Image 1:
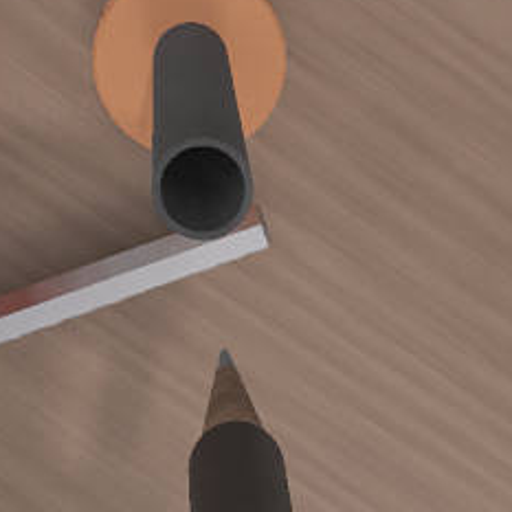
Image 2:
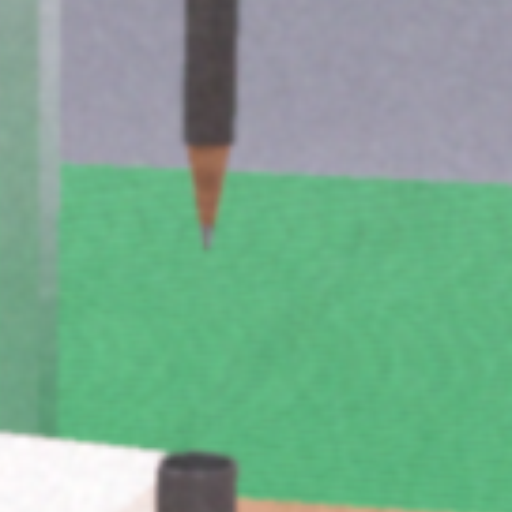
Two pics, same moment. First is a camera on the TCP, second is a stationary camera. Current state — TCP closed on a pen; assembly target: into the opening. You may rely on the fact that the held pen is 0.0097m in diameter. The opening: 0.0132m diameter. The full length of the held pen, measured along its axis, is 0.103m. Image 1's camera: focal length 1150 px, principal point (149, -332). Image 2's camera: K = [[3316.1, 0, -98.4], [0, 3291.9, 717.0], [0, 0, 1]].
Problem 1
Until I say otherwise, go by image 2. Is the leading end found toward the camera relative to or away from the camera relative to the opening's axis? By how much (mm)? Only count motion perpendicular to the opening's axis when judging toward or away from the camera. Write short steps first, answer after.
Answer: Image 2: leading end at (206, 250), opening at (196, 463)
Image 1: leading end at (224, 352), opening at (202, 188)
Let g be the gap along the axis, d the offset away from image 2's camera, and s the offset to the right in image 2
s ≈ 1.0 mm
In image 2 it looks 39.5 mm out along the axis: 0.95 g + 0.3 d = 39.5
In image 1 it looks 0.8 mm across the axis (right is positive): 0.87 d - 0.49 s = 0.8
Solving: g = 41.1 mm, d = 1.5 mm
So: 1.5 mm away

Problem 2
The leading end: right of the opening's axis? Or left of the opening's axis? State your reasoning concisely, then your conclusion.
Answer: Leading end at (206, 250), opening at (196, 463)
Gap along the axis ≈ 41.0 mm
Pushed straight in, it lands at (202, 460)
Its miss has a component of 5.1 px right
Scale that way ≈ 5.3 px/mm
Offset = 5.1 / 5.3 = 1.0 mm
So: right
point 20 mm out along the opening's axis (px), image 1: (208, 252)
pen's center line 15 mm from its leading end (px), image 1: (233, 435)
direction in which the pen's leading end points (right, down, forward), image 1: [0.00, 0.02, 1.00]
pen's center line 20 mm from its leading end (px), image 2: (208, 144)
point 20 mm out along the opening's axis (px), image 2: (198, 361)
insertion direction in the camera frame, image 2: [0.01, 0.93, 0.37]
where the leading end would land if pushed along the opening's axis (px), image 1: (208, 198)
